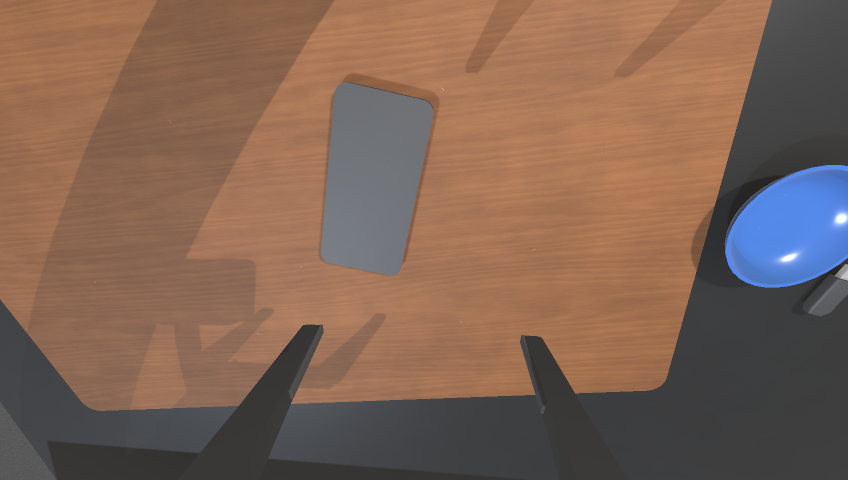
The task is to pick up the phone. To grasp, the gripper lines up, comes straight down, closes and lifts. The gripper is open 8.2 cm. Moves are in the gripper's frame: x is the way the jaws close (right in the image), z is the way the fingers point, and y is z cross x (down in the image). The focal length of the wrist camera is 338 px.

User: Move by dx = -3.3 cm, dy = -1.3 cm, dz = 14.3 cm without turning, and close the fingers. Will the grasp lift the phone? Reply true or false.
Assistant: false

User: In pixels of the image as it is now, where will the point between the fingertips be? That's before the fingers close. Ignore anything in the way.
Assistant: (389, 192)

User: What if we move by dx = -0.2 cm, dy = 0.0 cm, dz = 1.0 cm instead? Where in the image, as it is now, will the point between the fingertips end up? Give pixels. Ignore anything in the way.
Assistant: (416, 318)

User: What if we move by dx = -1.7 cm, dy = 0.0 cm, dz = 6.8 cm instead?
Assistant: (398, 253)

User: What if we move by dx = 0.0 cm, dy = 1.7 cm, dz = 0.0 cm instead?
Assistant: (420, 362)

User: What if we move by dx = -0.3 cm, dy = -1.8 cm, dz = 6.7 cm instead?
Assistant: (422, 228)

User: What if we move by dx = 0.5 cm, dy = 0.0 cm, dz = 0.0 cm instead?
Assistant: (434, 333)

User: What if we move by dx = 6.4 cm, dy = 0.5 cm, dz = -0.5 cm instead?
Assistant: (579, 359)
